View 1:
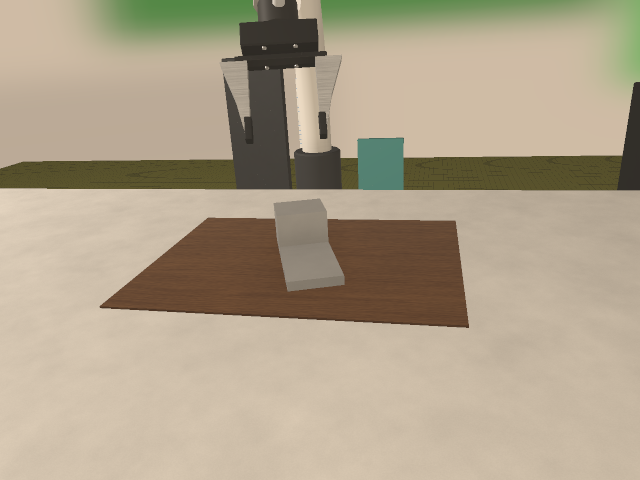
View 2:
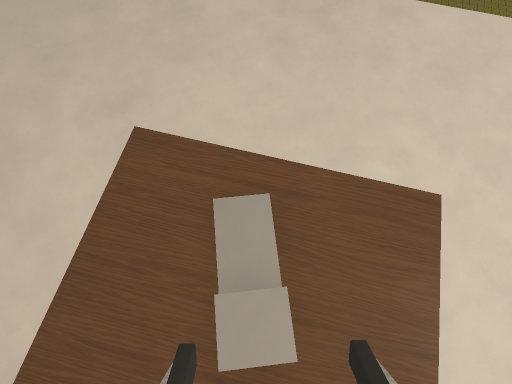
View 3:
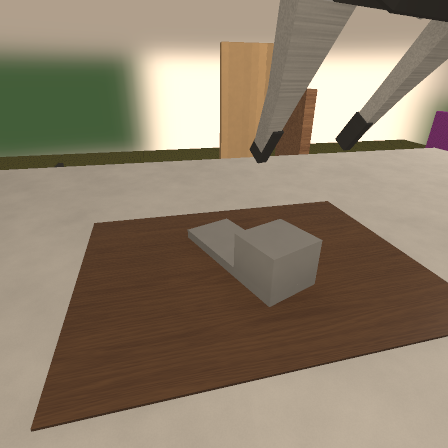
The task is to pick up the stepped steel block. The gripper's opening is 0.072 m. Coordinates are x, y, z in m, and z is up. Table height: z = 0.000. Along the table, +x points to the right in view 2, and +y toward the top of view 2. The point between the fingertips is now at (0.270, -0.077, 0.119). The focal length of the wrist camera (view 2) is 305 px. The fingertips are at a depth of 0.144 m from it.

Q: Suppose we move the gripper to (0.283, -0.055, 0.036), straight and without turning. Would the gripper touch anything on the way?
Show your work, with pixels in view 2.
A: Path of the gripper's tip: (273, 353) to (282, 308)
Height above the table: 0.119 m to 0.036 m
After 0.075 m, a finger hits the stepped steel block at (229, 321).
Answer: Yes.

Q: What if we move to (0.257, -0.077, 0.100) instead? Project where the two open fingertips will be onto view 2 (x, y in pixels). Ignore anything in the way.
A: (177, 350) and (313, 347)
